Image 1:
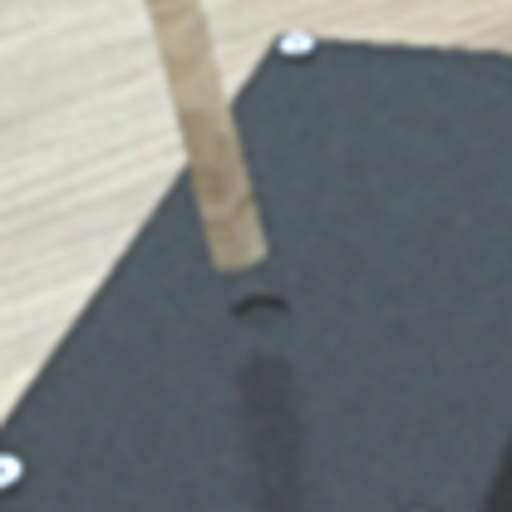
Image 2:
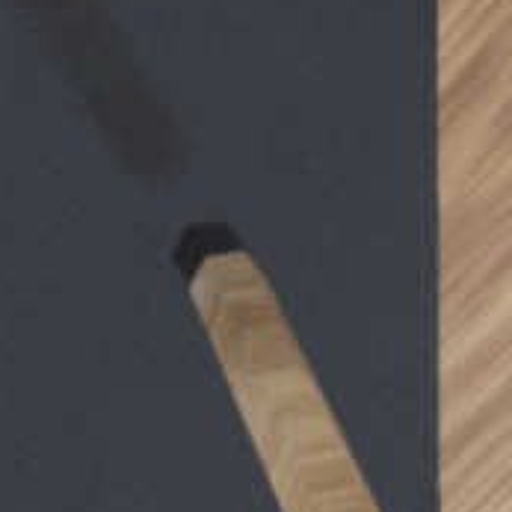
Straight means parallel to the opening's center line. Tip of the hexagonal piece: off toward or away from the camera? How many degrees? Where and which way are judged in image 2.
Toward, 6°
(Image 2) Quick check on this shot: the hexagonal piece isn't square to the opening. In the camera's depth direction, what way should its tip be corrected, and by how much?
Away from the camera, 6°
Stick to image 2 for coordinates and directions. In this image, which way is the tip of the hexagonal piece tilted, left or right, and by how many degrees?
Left, 9 degrees
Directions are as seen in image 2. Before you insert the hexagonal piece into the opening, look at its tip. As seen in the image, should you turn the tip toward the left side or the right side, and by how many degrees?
The right side, 9 degrees
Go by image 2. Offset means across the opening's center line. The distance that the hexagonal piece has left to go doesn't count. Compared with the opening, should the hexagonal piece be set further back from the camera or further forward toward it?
Further back
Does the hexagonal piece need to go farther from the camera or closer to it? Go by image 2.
Farther from the camera, by 0.7 mm.
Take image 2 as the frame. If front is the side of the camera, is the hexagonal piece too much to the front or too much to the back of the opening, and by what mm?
Too much to the front, 0.7 mm.
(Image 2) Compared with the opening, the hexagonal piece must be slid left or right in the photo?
Left
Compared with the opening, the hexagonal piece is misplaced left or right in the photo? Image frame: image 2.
Right
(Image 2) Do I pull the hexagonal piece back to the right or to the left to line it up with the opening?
left
